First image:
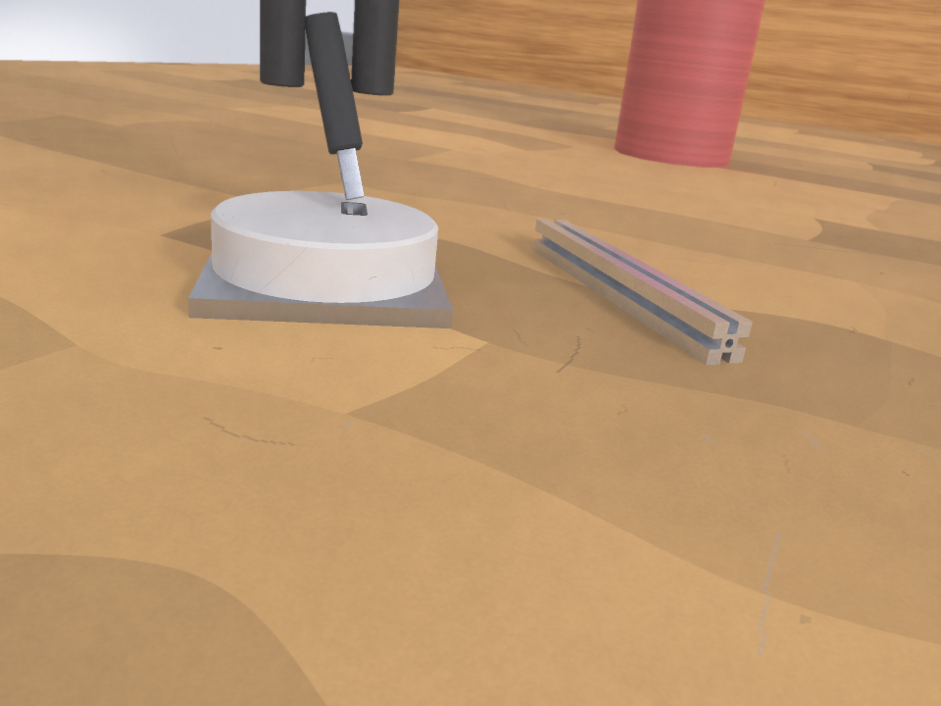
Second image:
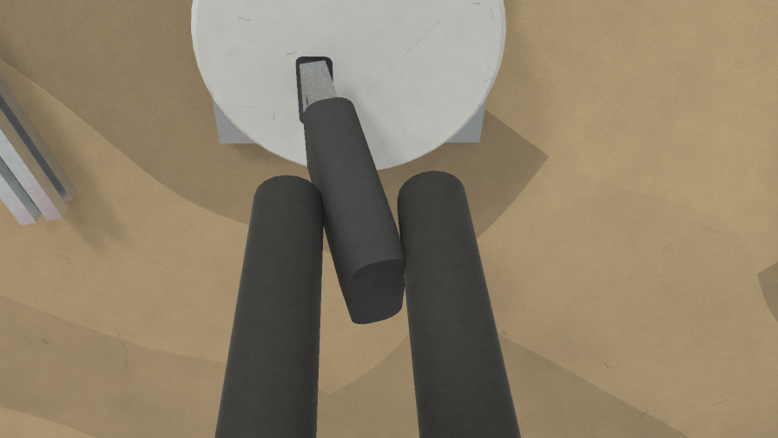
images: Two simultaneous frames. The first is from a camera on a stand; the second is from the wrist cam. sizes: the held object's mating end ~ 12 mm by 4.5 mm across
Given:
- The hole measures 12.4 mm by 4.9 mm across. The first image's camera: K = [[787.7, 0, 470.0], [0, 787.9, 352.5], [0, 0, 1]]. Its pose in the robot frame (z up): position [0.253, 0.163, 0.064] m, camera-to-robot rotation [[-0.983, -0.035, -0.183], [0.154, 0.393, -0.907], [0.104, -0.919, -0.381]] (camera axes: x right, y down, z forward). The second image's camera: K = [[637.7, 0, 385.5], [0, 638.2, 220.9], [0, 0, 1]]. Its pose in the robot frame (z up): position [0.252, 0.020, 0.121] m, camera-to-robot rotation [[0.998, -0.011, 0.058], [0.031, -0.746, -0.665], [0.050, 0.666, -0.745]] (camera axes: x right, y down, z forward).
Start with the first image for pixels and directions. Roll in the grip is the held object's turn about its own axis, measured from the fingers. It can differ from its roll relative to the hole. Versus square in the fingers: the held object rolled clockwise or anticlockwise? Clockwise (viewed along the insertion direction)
Clockwise

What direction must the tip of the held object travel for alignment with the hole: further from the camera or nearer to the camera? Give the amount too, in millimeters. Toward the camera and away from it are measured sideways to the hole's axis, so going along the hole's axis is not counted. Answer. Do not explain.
3 mm further

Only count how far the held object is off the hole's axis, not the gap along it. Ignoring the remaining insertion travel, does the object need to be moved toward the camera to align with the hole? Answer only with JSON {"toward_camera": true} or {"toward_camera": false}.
{"toward_camera": false}

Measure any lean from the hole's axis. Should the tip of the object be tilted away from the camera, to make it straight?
Yes

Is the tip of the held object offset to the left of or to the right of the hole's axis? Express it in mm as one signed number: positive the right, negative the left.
0

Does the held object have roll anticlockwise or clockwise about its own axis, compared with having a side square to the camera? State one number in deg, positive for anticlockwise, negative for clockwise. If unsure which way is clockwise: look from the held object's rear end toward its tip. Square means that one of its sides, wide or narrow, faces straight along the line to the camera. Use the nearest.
2

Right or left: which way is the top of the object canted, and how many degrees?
Left, 14 degrees

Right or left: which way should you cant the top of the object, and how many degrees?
Right, 14 degrees
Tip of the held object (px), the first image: (355, 198)
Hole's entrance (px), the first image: (354, 208)
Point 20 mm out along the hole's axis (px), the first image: (357, 128)
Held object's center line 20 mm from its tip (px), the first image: (339, 117)
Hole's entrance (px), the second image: (315, 91)
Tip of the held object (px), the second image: (313, 87)
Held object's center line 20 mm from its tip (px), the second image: (340, 173)
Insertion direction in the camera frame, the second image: [-0.05, -0.67, 0.74]
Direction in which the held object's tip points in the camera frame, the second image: [-0.27, -0.79, 0.54]
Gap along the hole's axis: 3 mm
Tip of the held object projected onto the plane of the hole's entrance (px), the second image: (314, 78)
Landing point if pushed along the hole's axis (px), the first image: (354, 211)

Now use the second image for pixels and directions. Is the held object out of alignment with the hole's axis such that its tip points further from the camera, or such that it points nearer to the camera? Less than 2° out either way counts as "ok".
Nearer

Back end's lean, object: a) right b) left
a
